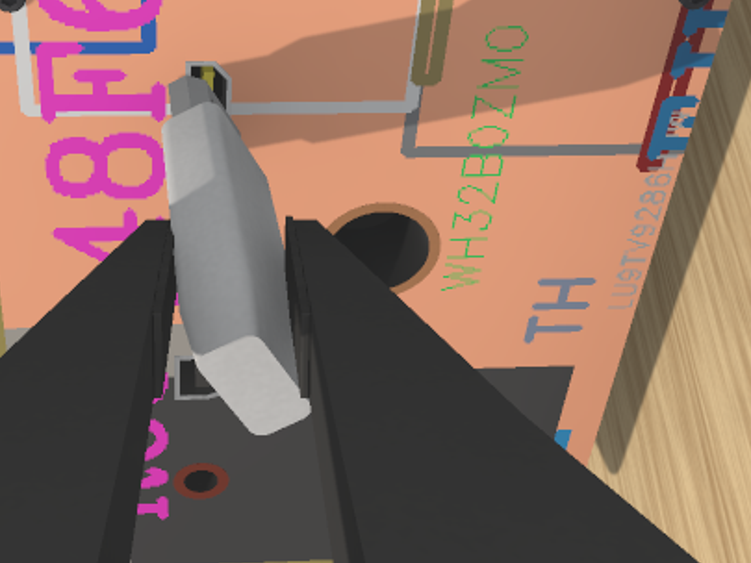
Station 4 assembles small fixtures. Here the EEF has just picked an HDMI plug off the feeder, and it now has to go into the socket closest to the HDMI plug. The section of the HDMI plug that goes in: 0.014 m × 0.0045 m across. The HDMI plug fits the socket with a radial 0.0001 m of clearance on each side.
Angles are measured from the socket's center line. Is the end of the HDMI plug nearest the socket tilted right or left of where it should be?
left

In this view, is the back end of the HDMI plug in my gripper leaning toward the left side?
No

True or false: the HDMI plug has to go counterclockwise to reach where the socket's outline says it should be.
False.

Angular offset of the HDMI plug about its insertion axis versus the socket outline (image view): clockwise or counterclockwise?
counterclockwise
